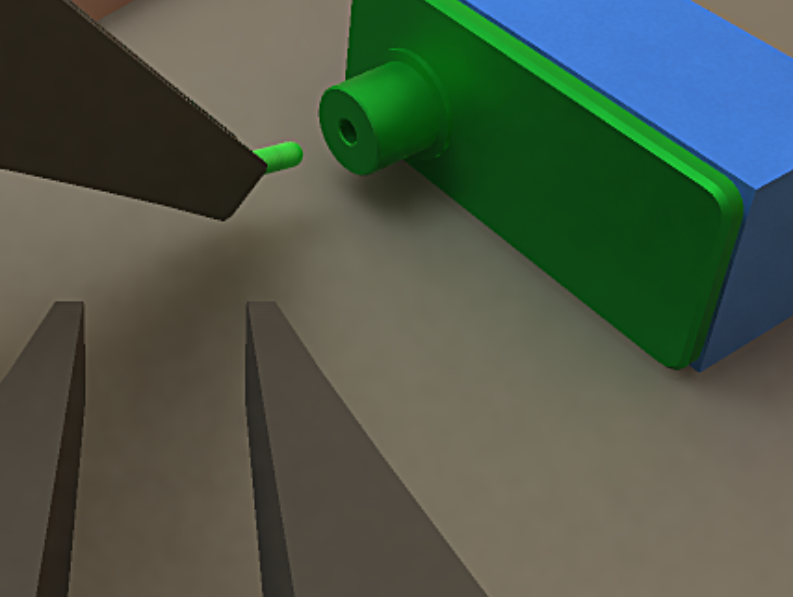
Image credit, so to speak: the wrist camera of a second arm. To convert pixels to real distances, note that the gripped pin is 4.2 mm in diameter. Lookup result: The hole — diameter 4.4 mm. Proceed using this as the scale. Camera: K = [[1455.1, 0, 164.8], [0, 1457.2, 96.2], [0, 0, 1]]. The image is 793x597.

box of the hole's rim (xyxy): [338, 119, 355, 144]
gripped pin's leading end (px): (301, 151)
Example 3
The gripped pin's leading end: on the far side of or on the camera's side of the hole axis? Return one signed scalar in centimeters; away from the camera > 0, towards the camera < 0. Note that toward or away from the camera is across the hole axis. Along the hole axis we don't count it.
0.00
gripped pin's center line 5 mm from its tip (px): (274, 158)
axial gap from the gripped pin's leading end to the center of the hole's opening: 0.96 cm
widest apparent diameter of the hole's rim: 27 px
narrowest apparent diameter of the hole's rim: 14 px
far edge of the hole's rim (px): (340, 134)
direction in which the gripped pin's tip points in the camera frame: [0.90, -0.21, 0.37]
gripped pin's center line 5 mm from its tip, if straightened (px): (277, 162)
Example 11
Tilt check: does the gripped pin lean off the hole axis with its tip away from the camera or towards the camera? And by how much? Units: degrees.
towards, 3°
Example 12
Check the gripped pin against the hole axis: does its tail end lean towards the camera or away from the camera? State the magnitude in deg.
away, 3°
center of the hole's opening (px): (347, 131)
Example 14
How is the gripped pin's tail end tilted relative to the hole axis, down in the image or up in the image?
up
